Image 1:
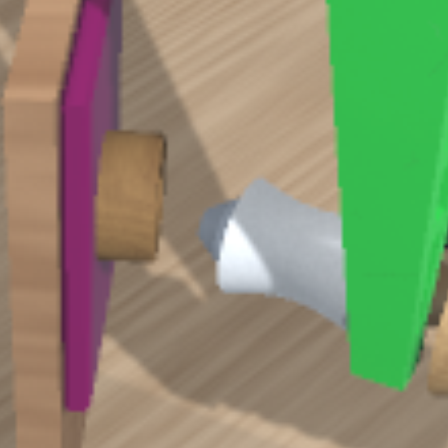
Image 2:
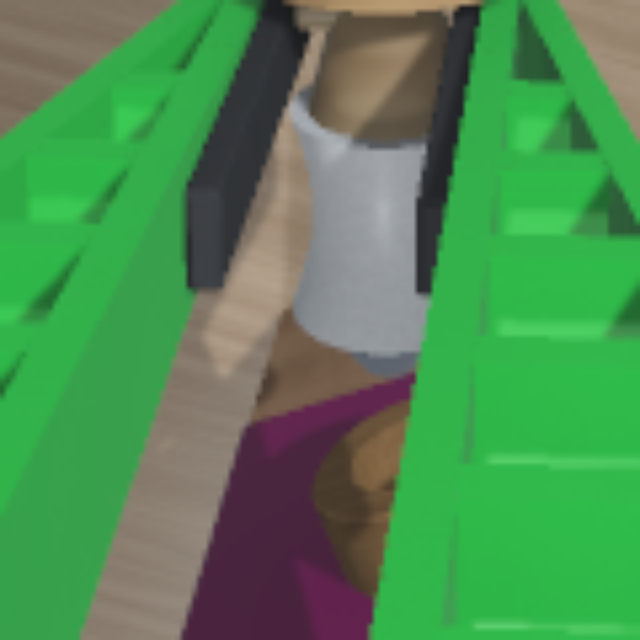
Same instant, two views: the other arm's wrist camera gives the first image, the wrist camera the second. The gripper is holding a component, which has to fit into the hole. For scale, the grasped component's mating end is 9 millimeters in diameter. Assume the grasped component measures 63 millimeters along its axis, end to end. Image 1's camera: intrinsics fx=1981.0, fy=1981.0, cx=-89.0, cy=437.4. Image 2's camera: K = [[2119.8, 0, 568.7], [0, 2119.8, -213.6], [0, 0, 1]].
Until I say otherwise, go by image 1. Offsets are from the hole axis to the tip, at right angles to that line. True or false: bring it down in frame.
False
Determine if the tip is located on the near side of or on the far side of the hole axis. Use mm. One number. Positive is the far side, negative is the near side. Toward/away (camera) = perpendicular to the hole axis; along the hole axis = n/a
2.1
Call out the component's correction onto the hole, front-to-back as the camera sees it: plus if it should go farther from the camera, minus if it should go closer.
-2.1 mm
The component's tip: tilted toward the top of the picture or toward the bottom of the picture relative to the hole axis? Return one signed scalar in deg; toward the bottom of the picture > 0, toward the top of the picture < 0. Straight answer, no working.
-13
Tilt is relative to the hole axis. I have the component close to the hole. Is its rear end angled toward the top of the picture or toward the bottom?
Bottom
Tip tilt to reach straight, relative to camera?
16° toward the camera.
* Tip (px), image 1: (205, 223)
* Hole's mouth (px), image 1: (160, 198)
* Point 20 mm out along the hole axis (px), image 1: (313, 208)
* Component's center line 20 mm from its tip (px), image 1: (346, 267)
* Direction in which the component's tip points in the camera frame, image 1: [-0.86, -0.33, 0.40]
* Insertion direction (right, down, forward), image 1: [-0.98, -0.09, 0.17]
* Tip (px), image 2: (389, 363)
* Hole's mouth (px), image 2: (408, 450)
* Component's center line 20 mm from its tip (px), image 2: (388, 141)
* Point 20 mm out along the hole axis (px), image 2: (320, 240)
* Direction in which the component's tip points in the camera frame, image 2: [-0.02, 0.96, 0.27]
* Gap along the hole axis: 6.1 mm
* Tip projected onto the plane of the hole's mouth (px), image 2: (415, 425)
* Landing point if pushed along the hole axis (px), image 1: (159, 220)
